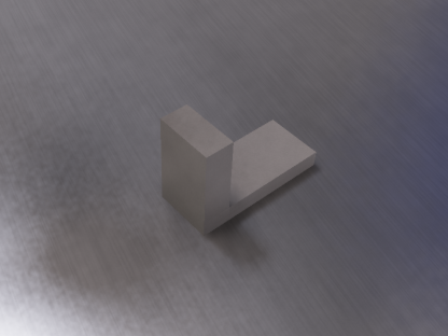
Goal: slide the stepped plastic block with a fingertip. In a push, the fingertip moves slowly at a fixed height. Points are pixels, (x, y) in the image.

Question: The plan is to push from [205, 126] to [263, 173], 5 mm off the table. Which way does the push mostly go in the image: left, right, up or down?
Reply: right

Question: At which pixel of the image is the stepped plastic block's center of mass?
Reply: [219, 169]

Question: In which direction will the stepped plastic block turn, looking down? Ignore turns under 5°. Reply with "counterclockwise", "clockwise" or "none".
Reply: clockwise
